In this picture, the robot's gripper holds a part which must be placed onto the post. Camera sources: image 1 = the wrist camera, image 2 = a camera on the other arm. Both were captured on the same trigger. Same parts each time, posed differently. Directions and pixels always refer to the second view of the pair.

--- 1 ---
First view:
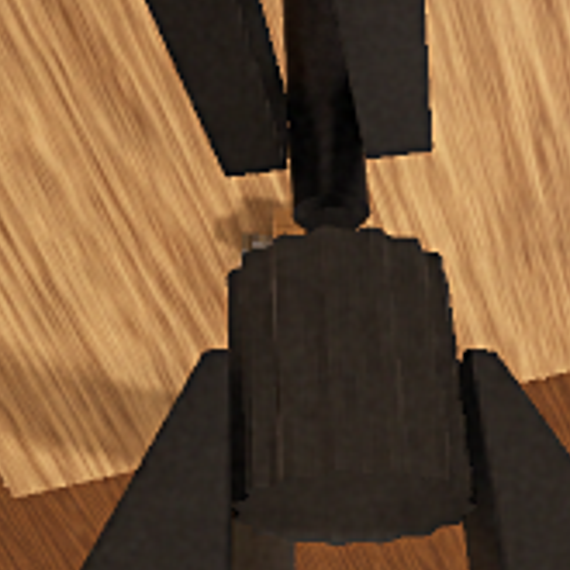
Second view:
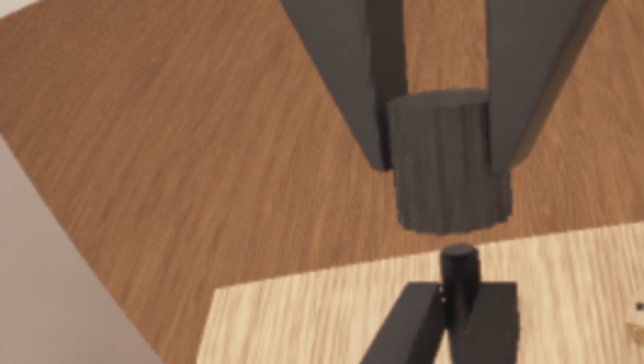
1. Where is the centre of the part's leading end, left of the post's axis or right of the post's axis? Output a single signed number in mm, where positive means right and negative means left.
0.0
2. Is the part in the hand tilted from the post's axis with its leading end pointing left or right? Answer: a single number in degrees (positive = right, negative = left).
0
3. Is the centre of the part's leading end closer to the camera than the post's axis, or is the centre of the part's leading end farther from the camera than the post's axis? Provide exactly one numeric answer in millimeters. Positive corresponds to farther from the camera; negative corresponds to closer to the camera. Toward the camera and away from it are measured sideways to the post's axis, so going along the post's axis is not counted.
0.0
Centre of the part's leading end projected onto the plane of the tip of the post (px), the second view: (458, 248)
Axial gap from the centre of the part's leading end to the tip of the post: 7.0 mm

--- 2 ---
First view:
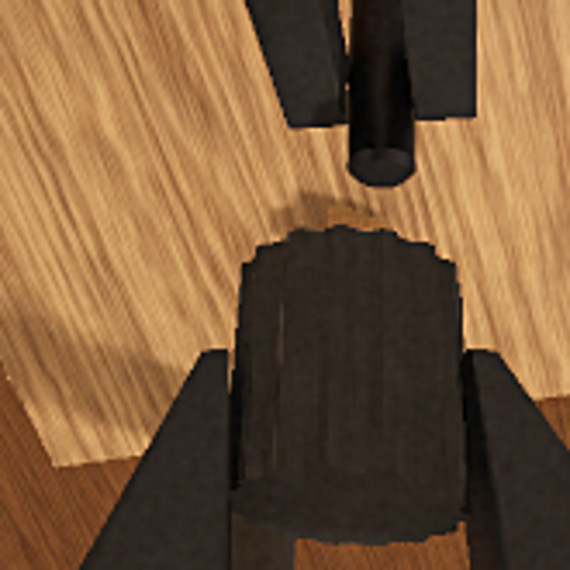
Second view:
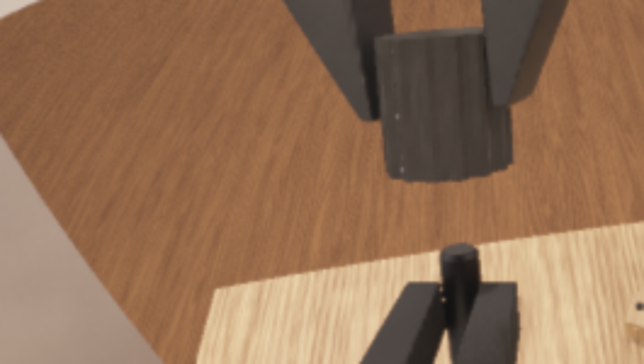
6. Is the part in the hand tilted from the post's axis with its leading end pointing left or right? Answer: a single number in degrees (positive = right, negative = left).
0
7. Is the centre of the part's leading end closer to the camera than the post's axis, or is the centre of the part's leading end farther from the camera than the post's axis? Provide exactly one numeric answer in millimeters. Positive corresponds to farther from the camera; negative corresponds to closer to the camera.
-10.8
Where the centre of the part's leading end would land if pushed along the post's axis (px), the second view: (458, 269)
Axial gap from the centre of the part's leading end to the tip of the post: 20.0 mm

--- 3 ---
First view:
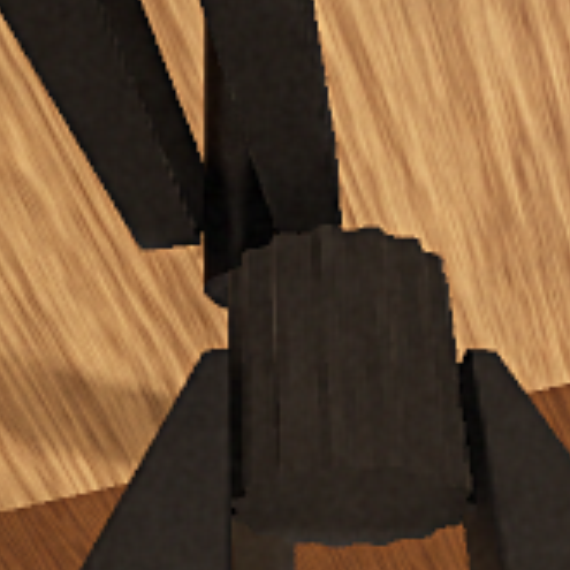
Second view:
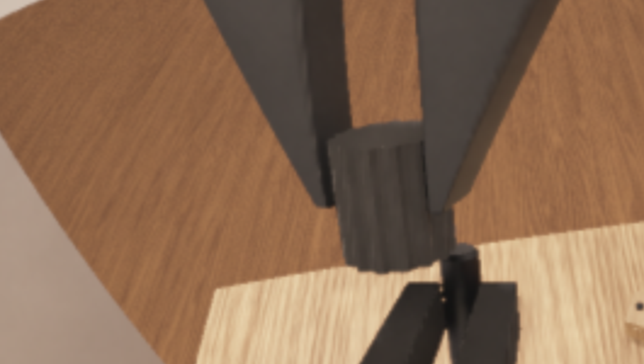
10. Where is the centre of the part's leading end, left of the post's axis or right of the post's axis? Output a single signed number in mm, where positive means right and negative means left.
-11.7
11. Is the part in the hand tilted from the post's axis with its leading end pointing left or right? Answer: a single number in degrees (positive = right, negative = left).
0
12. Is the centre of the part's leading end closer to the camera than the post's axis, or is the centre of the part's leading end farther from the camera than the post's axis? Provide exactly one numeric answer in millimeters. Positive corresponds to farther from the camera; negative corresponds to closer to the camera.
-1.2
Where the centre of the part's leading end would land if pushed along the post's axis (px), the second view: (401, 257)
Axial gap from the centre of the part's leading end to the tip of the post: 1.5 mm

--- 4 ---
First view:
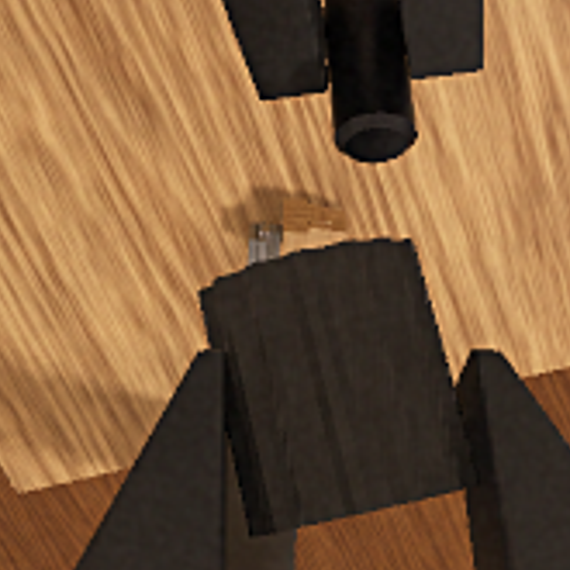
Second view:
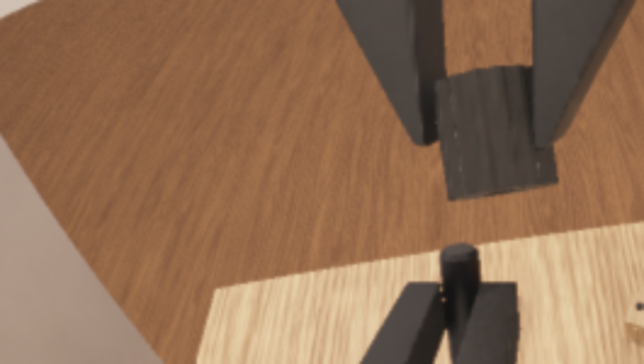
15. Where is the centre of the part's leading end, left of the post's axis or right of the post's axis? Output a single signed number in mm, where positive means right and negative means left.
+9.9
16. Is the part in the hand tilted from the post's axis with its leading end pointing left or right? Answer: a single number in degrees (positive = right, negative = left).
+5
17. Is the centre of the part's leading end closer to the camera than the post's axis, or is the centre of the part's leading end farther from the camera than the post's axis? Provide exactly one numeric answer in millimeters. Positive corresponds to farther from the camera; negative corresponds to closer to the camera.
+5.0
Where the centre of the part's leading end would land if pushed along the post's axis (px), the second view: (506, 236)
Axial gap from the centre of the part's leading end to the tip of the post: 9.6 mm

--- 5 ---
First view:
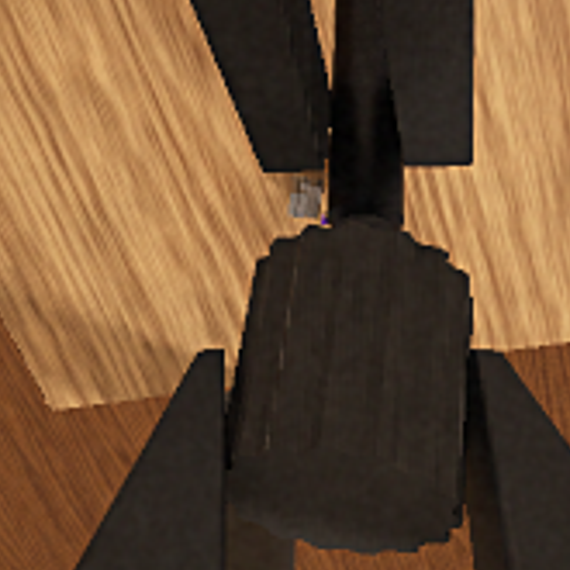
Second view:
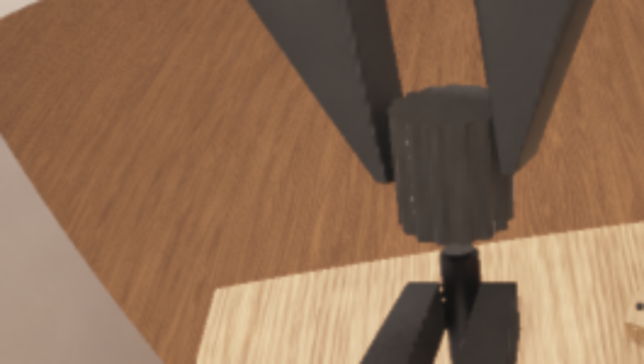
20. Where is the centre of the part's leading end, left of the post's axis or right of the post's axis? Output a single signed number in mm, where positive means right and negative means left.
+0.1
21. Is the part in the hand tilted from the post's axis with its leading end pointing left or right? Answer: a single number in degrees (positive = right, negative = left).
-1
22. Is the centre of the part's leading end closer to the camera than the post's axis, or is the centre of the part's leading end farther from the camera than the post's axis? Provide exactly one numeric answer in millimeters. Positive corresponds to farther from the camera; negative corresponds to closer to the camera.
0.0
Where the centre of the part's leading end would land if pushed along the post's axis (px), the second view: (459, 248)
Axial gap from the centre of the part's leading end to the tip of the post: 6.8 mm

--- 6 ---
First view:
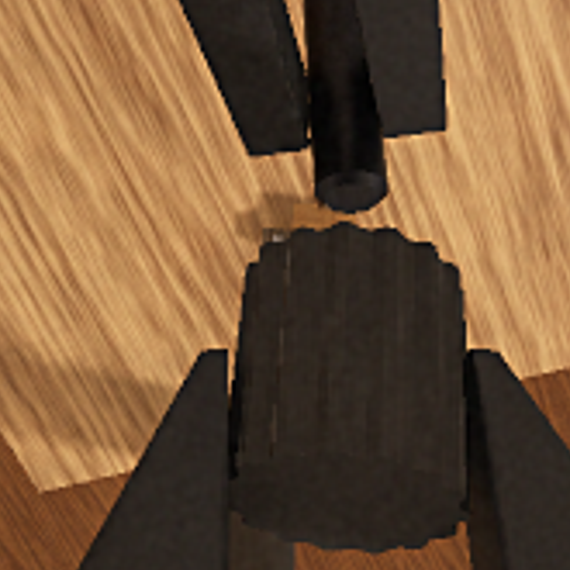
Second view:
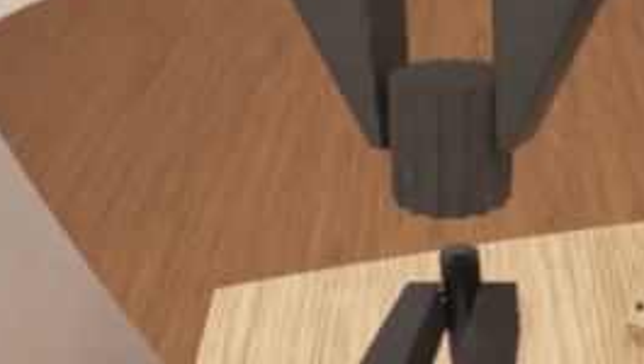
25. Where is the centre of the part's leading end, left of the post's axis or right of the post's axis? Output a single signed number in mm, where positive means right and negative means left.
-0.4
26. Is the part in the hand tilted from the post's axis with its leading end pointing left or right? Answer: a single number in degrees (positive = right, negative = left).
-4
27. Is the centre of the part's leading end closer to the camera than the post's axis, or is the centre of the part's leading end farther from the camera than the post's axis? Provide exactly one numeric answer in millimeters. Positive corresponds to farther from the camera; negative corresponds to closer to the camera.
-3.1
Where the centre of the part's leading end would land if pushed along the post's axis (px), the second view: (457, 254)
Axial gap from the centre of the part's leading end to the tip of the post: 12.5 mm
